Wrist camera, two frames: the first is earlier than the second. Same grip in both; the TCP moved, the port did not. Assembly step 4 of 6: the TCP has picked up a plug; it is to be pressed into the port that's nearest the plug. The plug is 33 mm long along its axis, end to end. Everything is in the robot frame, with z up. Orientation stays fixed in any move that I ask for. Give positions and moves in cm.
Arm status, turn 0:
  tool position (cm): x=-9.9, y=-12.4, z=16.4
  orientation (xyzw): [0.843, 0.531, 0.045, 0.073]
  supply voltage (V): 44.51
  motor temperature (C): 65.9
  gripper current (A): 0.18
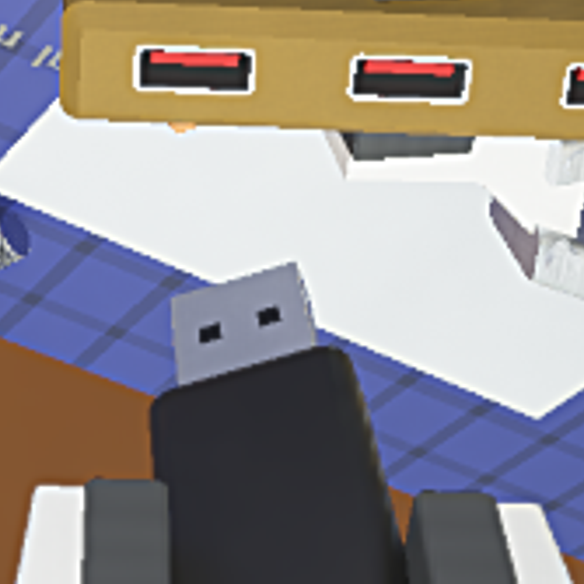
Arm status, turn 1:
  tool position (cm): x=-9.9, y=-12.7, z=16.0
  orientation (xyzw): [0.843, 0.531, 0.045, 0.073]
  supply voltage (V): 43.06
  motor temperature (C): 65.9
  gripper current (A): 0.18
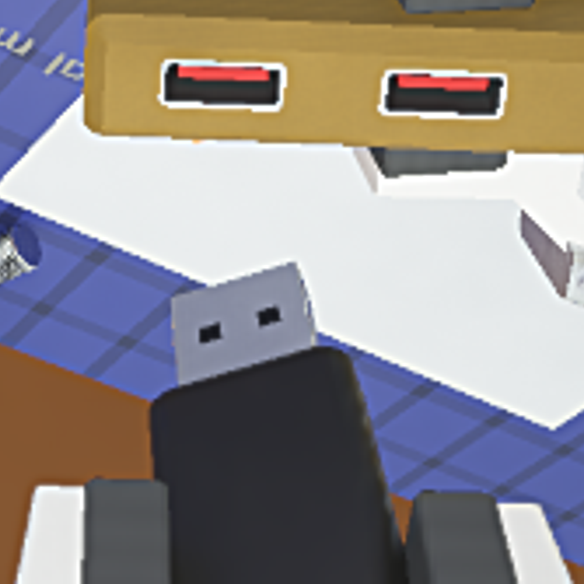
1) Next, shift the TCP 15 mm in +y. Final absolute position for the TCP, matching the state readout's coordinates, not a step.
x=-9.9, y=-11.2, z=16.0

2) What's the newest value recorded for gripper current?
0.18 A
